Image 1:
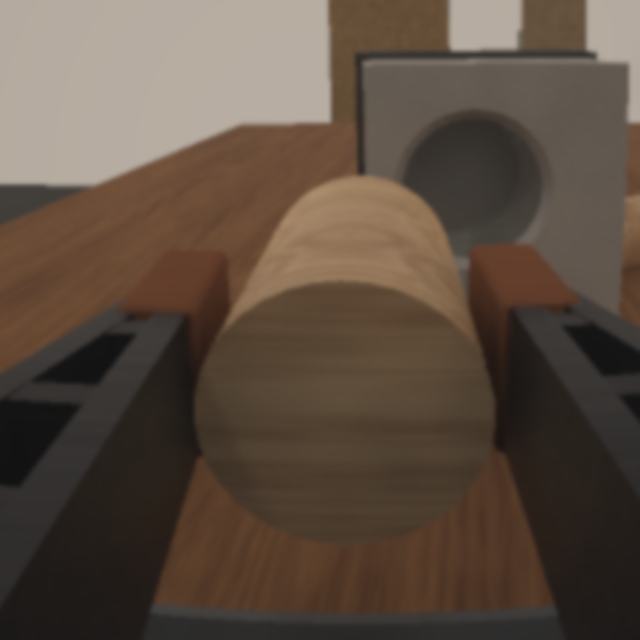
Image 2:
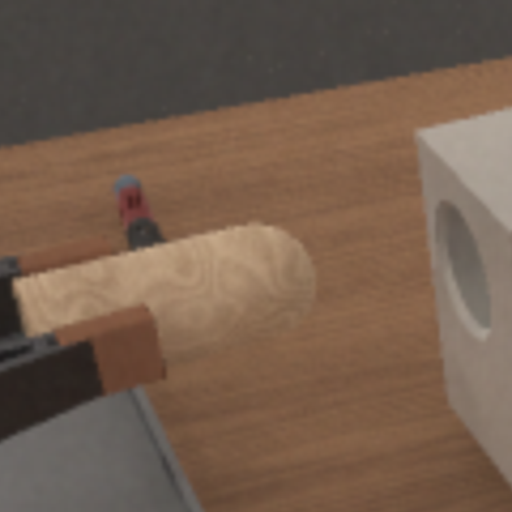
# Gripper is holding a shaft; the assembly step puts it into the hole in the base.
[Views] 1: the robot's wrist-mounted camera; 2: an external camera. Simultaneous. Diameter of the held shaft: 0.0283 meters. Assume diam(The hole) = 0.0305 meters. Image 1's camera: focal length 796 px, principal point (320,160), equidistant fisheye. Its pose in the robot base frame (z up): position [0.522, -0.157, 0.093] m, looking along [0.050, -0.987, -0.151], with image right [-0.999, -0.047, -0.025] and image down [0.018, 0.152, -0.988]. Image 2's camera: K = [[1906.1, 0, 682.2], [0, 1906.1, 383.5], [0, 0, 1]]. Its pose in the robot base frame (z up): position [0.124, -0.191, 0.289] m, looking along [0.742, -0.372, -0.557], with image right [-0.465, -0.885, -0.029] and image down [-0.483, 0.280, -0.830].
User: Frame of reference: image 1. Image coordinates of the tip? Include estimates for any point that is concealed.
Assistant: (362,243)
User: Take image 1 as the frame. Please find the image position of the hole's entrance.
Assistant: (474,191)
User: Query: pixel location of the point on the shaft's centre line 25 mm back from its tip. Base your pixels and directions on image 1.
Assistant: (358,287)
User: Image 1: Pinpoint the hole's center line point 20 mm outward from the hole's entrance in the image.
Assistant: (489,211)
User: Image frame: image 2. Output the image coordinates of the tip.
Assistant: (312,269)
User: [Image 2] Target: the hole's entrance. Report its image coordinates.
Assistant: (462,270)
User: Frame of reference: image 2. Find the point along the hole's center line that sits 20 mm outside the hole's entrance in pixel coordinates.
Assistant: (383,292)
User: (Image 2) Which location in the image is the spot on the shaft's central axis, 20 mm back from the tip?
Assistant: (230,289)
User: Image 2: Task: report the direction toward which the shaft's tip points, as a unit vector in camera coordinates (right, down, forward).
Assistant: [0.90, -0.26, 0.35]
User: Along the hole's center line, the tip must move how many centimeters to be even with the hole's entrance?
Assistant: 3.0 cm
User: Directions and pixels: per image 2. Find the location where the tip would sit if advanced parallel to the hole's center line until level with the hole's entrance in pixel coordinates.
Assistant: (427,238)
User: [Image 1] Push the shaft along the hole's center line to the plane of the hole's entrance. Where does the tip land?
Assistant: (362,207)
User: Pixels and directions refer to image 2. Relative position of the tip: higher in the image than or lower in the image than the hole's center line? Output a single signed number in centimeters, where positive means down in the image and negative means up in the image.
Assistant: -1.0
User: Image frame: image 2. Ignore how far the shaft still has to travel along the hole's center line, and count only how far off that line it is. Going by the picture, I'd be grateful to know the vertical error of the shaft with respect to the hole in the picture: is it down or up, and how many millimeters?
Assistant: Up, 10 mm
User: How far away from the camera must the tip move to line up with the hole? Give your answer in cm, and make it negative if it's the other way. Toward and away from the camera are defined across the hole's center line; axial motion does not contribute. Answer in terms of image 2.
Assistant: -2.2
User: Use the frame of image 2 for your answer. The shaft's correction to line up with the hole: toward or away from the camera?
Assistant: Toward
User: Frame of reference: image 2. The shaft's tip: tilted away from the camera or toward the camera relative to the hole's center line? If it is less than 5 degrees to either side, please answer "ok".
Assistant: ok
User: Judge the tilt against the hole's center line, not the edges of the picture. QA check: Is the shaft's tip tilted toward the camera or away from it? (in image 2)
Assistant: The tip is tilted 1.5° toward the camera.
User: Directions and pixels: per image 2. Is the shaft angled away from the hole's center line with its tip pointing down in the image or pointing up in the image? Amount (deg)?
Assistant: 1.0 degrees down
